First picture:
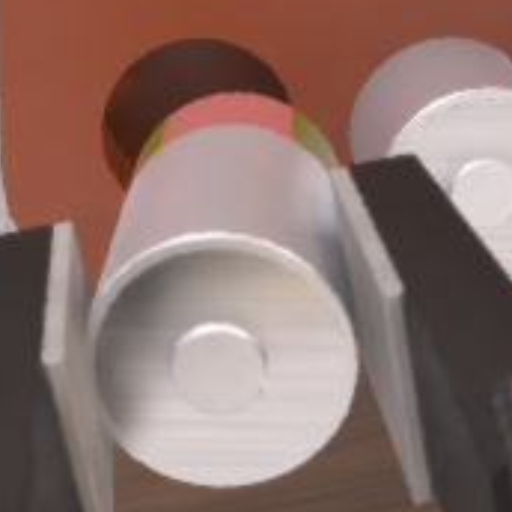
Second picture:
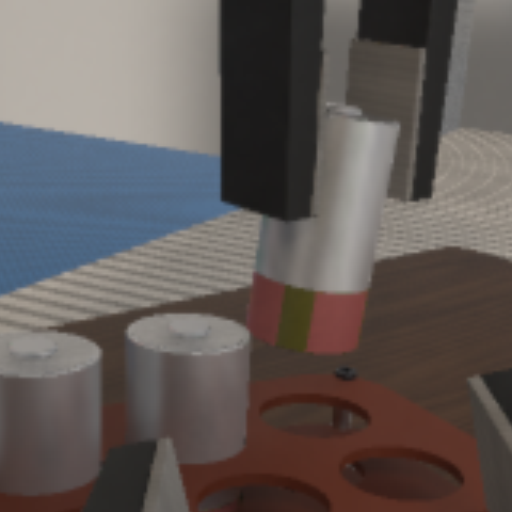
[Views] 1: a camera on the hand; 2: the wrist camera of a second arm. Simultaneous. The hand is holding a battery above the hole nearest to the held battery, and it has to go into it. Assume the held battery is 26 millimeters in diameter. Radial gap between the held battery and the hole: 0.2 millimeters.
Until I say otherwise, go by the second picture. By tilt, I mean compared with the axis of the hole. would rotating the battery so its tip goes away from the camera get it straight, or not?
yes

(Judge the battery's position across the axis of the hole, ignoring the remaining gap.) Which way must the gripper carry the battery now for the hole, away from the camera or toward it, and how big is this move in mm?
Away from the camera, 0.8 mm.

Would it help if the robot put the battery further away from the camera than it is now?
Yes

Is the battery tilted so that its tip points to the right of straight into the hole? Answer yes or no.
no

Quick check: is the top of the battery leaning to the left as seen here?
No.

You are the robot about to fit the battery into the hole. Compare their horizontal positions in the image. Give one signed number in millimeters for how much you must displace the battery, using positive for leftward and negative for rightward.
-4.4 mm
